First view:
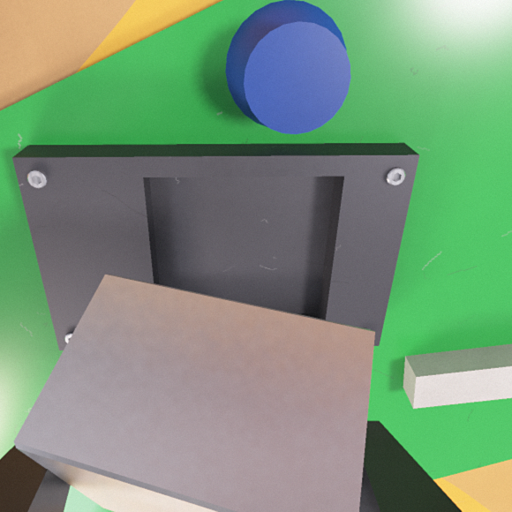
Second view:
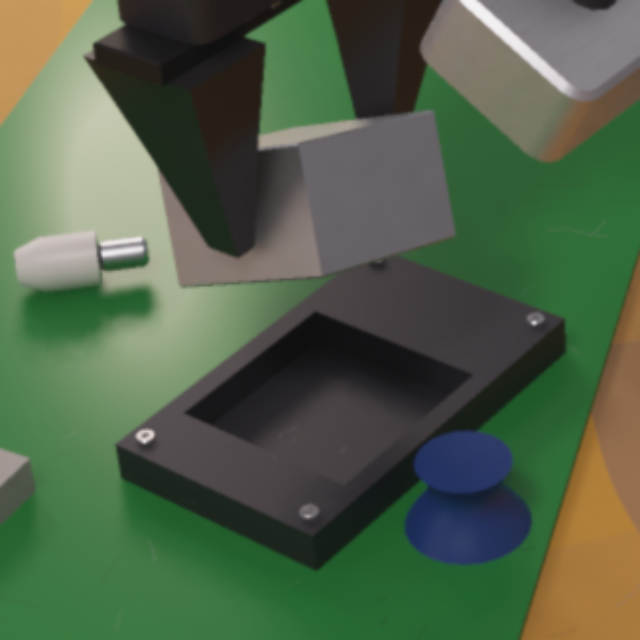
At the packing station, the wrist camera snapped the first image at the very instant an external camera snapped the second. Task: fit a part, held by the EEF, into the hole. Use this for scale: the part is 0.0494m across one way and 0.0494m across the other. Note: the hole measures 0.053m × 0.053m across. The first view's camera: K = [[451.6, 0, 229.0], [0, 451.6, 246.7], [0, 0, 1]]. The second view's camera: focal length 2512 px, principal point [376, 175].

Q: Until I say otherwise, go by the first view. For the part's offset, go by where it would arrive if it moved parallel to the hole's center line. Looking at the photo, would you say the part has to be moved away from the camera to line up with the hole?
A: No
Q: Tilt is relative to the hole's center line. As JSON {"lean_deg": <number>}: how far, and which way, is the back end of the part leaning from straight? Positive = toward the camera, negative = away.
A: {"lean_deg": -21}
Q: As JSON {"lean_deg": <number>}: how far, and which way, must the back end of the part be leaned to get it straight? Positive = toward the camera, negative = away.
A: {"lean_deg": 21}
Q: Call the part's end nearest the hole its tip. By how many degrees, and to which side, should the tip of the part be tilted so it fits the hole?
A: 18° to the left
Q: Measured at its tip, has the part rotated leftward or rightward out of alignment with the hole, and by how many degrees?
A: Rightward, 18°
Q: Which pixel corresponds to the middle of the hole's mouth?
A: [242, 262]
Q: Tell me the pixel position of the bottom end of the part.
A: [237, 359]
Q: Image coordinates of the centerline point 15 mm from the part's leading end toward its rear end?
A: [217, 426]
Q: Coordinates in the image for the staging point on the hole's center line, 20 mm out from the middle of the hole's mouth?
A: [246, 304]
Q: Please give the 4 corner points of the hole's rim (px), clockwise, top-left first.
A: [143, 177], [344, 176], [323, 332], [158, 334]
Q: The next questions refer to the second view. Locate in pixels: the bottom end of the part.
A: [318, 263]
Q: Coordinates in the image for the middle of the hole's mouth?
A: [329, 393]
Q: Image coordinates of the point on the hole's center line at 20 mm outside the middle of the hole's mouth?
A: [322, 329]
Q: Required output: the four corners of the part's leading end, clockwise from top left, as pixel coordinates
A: [183, 288], [314, 249], [452, 238], [322, 278]
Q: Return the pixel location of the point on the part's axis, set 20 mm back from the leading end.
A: [303, 183]
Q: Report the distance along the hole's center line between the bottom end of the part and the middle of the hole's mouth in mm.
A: 37.9 mm
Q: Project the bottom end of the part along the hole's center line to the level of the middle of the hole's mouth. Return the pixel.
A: [331, 386]
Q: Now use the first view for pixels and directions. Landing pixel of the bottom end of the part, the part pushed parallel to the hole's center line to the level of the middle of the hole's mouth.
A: [232, 267]
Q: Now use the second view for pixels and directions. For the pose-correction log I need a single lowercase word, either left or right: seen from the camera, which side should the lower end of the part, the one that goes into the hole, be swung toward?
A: left
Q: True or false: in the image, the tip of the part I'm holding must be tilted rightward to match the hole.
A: False
